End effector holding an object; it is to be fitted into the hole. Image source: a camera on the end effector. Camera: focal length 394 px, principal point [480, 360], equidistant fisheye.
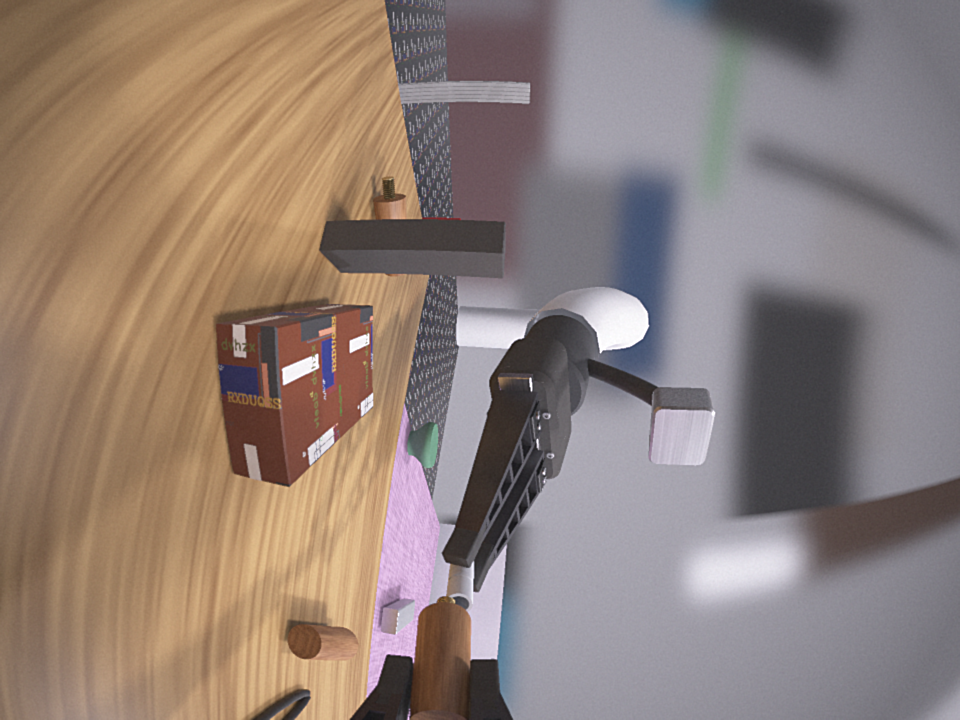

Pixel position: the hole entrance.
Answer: [458, 604]
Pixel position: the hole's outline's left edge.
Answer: [448, 603]
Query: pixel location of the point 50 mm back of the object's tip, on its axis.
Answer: [440, 690]
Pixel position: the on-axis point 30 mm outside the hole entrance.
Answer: [455, 651]
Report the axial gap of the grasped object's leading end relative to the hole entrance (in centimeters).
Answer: 0.2 cm
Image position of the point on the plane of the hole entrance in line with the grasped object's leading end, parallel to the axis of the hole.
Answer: [446, 600]
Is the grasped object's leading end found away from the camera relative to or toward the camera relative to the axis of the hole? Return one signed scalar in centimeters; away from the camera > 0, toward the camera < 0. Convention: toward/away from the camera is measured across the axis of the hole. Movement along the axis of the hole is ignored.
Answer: -0.1
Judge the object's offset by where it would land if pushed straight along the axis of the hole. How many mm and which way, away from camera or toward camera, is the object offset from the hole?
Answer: 1 mm toward the camera.
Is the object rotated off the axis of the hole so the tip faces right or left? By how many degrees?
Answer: Left, 2 degrees
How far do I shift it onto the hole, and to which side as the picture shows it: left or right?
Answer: 5 mm to the right
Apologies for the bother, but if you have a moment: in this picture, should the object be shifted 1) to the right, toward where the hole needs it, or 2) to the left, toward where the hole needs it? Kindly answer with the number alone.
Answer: 1
